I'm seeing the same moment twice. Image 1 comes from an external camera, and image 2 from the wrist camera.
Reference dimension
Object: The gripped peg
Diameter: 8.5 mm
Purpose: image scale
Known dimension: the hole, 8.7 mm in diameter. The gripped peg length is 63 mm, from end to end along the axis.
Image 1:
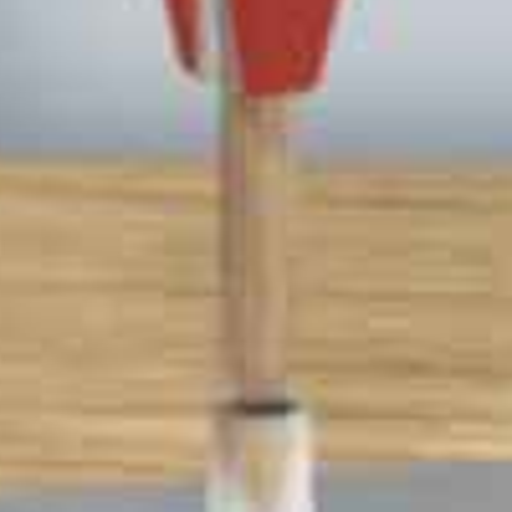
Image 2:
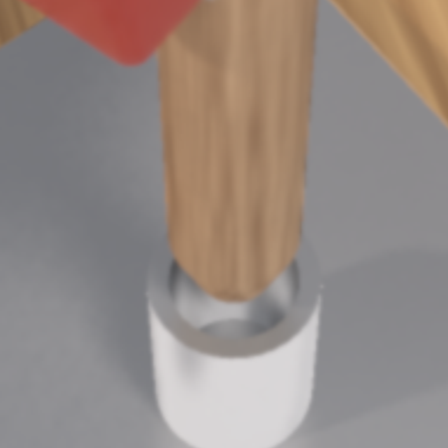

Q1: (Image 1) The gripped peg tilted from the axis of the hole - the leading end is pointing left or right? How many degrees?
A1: 0 degrees
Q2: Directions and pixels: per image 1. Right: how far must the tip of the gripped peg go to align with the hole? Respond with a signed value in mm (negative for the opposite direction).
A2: 0
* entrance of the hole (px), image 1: (259, 407)
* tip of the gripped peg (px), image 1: (259, 395)
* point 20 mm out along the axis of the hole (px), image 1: (258, 235)
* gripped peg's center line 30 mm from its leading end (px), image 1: (257, 136)
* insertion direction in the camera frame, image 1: [0.00, 0.99, 0.11]
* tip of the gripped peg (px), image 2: (234, 269)
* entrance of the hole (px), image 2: (234, 280)
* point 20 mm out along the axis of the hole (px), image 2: (234, 105)
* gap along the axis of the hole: 1 mm
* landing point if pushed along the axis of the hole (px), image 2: (234, 280)
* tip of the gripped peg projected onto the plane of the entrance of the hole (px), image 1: (259, 407)
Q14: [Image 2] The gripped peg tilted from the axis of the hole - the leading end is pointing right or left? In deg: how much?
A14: 0 degrees
